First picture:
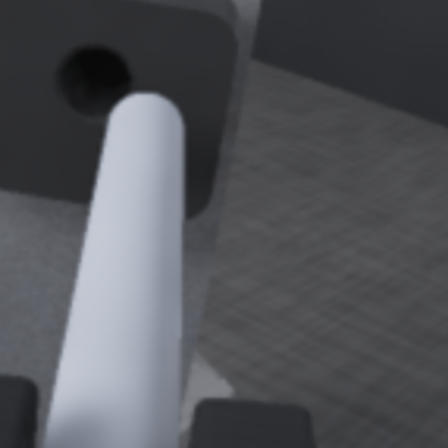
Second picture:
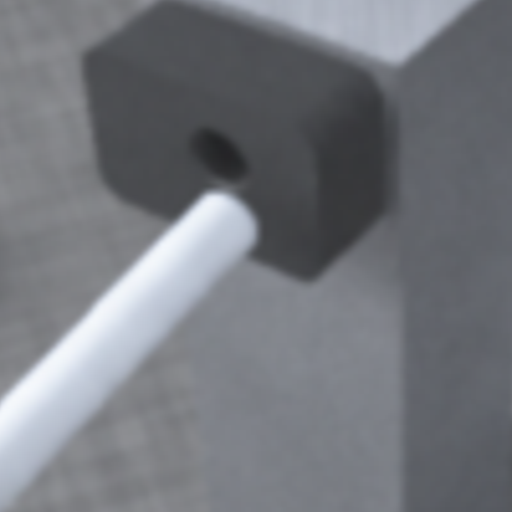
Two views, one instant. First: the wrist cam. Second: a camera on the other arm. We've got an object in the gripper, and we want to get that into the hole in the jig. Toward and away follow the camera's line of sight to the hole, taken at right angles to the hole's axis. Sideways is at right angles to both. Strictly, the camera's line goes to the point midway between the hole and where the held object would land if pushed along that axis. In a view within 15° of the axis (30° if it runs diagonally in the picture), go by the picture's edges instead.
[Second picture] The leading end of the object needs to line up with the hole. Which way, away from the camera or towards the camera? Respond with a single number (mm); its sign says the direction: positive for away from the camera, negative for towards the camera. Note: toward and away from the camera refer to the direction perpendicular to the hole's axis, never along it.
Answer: 3.7
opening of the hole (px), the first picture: (95, 84)
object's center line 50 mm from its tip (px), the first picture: (128, 297)
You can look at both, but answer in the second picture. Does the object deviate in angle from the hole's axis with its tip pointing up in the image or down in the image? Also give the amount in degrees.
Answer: up, 3.6 degrees
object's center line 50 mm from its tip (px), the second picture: (32, 425)
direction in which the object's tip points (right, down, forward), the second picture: [0.53, -0.66, 0.53]
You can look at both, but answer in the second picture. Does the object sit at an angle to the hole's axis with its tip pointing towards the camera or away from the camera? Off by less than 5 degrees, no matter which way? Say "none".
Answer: none
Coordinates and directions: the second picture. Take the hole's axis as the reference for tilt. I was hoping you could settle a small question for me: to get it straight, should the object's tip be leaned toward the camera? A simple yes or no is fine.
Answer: Yes
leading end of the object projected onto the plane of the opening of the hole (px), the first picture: (151, 111)
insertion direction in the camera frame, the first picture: [0.17, -0.36, 0.92]
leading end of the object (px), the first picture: (145, 129)
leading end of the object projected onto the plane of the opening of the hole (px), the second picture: (263, 191)
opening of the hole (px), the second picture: (218, 160)
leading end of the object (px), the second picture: (229, 220)
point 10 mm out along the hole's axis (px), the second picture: (180, 193)
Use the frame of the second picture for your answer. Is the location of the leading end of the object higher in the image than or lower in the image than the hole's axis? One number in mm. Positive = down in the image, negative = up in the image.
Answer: 8.5
